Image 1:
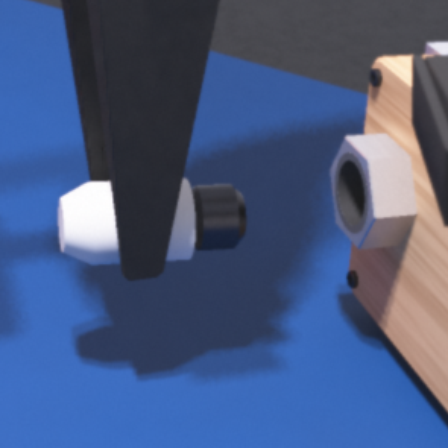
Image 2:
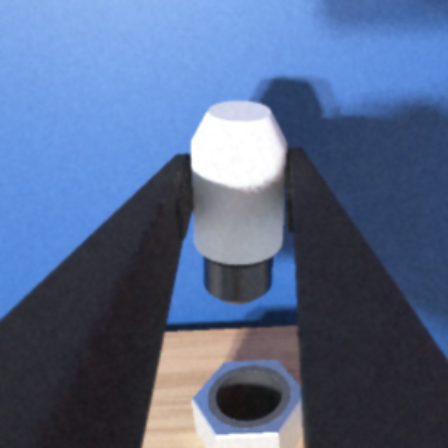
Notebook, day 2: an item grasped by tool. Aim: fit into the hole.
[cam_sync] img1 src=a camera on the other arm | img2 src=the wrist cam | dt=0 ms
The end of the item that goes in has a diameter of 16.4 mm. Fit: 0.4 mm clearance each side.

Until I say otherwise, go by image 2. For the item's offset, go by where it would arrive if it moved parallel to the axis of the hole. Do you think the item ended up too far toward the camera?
No
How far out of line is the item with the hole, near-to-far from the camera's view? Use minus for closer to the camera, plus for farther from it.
+4 mm
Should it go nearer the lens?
Yes
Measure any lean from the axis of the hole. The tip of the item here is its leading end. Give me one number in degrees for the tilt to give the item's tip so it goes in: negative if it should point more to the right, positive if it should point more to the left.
-5°
